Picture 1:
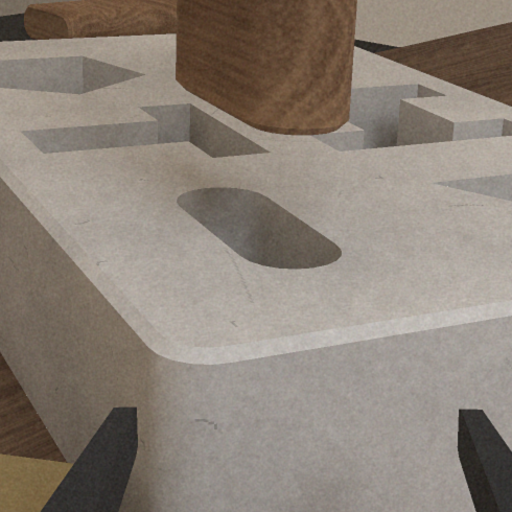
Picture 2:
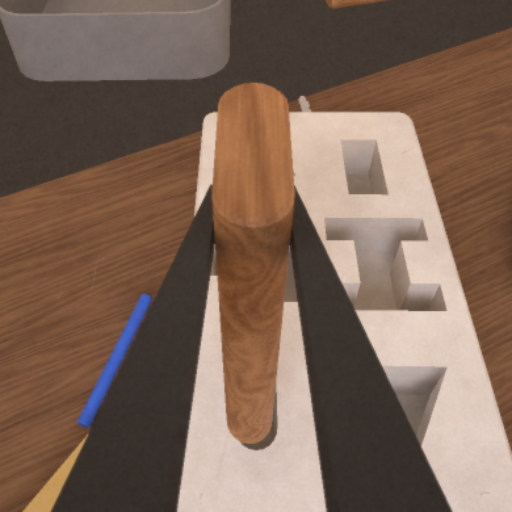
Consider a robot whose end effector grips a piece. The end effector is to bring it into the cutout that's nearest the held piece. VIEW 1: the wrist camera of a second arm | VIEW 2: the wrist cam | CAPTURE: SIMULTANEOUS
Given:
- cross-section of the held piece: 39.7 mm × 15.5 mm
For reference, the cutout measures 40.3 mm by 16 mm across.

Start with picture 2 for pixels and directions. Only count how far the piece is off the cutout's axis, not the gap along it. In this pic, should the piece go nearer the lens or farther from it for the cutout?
Farther
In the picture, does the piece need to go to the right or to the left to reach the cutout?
It needs to go to the right.
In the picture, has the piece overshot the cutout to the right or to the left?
It has overshot to the left.
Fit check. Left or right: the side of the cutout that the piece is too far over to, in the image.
Left
